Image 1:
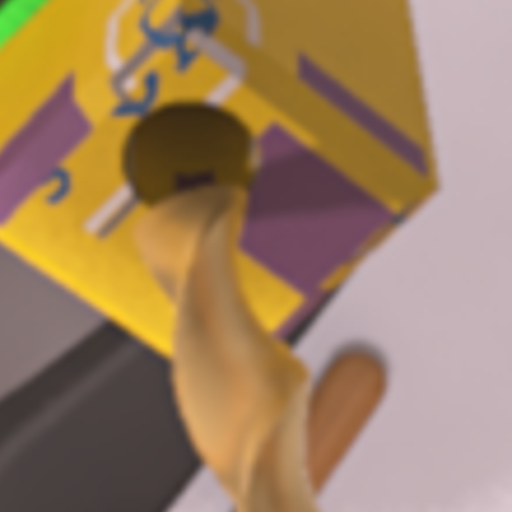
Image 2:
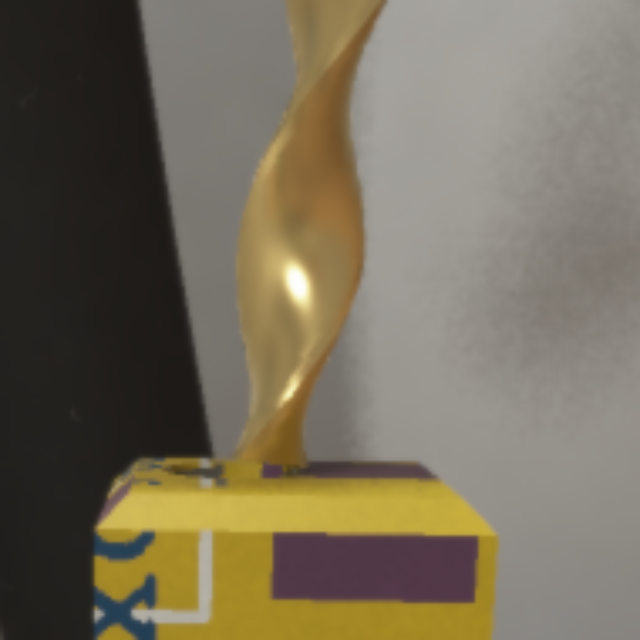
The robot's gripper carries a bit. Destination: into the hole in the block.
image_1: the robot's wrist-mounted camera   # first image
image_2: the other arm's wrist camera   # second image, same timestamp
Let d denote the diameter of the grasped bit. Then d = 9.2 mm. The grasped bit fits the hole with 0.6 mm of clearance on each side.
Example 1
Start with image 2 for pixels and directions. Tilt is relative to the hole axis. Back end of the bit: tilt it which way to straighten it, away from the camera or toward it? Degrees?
Toward the camera, 7.2°

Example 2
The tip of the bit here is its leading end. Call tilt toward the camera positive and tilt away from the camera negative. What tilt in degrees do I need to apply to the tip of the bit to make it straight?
-7.2°

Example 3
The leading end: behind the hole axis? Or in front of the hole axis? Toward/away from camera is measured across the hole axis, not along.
In front

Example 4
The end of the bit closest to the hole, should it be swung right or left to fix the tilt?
It should be swung right.

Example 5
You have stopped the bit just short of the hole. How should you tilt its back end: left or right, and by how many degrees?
Left, 6.5°

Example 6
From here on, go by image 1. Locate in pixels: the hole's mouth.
(190, 160)

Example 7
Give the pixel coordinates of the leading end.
(190, 215)

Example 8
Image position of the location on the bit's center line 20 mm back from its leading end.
(239, 367)

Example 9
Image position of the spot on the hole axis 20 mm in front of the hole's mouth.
(190, 315)

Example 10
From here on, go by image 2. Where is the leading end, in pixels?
(270, 463)

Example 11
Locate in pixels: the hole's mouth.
(232, 470)

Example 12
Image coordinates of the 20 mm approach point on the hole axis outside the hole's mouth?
(239, 193)

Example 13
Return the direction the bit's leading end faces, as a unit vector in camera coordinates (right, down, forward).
[-0.13, 0.98, 0.11]

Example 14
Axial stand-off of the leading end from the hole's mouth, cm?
0.09 cm

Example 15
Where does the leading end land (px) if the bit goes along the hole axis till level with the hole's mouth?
(270, 475)

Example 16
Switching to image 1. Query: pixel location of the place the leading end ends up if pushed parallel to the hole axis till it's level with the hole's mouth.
(190, 208)
